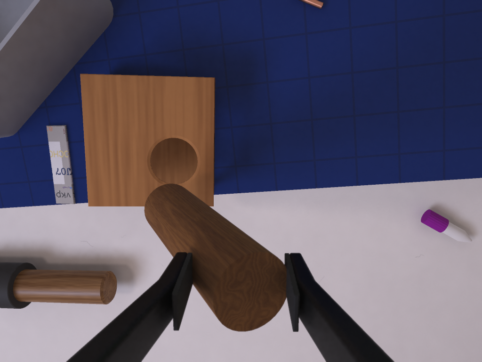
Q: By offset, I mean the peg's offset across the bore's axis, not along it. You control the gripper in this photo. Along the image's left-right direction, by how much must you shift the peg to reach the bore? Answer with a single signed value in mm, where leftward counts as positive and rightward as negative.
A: -1.5 mm
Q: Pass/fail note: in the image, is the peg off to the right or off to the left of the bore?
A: Off to the left
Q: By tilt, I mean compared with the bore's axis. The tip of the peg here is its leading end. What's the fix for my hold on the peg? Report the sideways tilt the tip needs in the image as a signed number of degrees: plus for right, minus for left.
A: 20.5°
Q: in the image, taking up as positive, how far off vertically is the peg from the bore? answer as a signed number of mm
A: -24.0 mm
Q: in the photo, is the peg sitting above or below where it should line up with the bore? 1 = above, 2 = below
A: 2
